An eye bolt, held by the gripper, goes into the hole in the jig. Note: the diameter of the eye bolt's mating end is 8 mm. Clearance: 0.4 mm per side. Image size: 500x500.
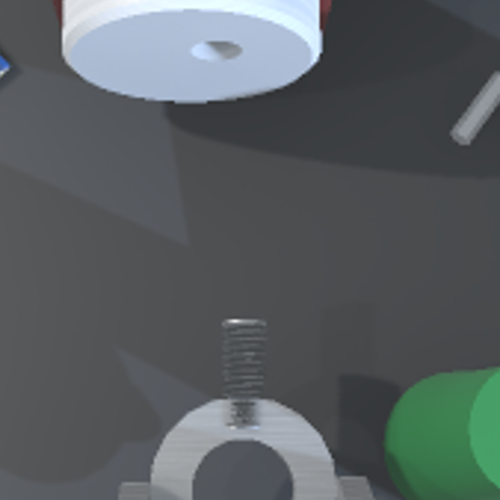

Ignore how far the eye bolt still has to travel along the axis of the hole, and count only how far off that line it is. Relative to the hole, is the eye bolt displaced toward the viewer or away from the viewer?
Away from the viewer

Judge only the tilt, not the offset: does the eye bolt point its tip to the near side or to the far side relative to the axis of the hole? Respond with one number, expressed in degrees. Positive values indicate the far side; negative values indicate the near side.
-1

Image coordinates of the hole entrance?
(216, 51)

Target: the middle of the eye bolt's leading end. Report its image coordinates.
(243, 322)

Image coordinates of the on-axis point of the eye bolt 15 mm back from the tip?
(243, 411)

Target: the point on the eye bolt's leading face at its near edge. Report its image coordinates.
(244, 319)

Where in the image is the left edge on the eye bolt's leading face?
(221, 322)

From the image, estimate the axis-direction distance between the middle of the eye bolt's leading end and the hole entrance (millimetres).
45.9
